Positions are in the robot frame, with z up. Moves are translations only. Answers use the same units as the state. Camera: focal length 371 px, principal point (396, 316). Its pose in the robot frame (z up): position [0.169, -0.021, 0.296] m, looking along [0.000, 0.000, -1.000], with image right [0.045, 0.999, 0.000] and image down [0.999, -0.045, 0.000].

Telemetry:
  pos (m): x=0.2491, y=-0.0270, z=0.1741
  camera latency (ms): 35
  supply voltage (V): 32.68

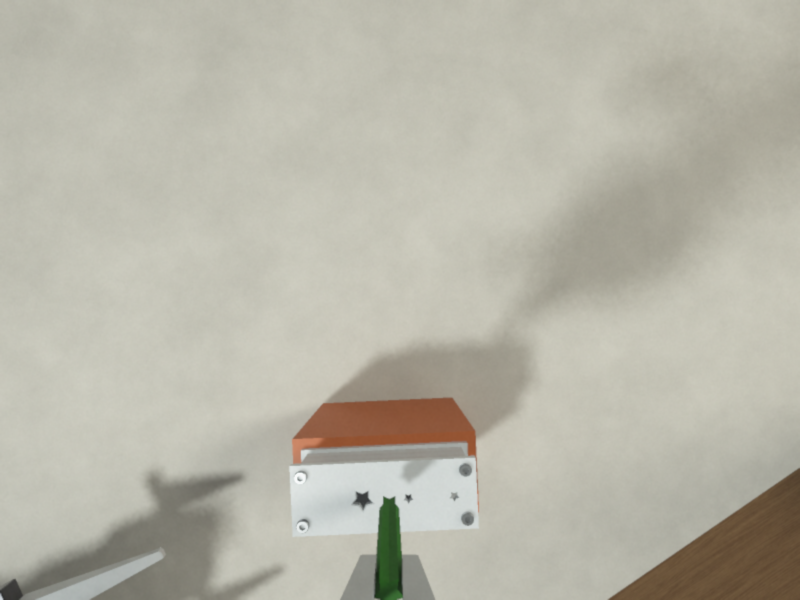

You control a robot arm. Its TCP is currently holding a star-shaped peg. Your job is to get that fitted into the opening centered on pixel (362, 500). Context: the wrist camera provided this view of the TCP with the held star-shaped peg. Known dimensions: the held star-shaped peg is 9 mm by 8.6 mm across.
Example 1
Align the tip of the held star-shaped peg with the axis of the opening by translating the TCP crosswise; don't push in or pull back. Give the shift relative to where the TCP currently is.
x=0.0051, y=-0.0138, z=0.0000

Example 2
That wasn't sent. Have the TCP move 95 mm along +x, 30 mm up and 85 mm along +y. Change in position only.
x=0.0950, y=0.0850, z=0.0300
